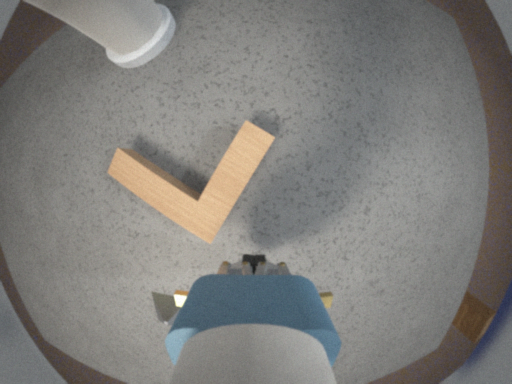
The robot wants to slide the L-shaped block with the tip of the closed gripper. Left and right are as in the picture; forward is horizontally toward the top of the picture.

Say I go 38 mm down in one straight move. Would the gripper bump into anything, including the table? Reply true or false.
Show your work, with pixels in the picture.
Path of the gripper's tip: (253, 266) to (254, 249)
Height above the table: 30 mm to -8 mm
After 31 mm, a finger hits the table at (245, 242).
Answer: true
